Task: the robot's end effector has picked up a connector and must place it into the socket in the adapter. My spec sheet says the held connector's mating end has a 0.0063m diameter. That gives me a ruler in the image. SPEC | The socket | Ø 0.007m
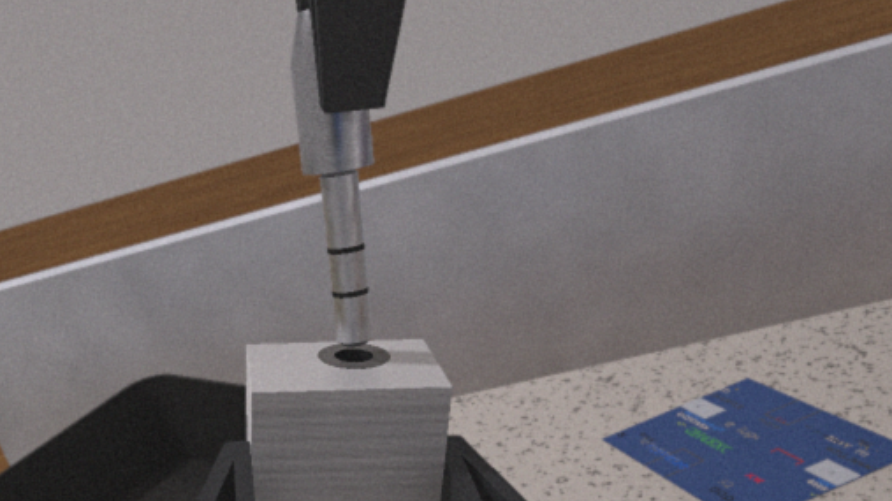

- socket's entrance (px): (353, 355)
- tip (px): (355, 343)
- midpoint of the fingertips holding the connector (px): (343, 93)
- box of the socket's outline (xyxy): [334, 348, 373, 362]
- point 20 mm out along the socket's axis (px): (359, 244)
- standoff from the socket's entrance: 2 mm
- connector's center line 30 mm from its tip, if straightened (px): (364, 168)
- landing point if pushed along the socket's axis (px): (354, 355)

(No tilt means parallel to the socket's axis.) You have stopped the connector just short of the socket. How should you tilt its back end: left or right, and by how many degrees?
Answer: Right, 8°

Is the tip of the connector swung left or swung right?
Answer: It's swung right.

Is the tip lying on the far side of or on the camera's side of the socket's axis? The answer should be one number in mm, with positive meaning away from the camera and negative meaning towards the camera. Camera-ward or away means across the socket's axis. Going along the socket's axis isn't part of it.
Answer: 0

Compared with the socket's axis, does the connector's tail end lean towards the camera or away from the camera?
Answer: away
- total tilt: 9°
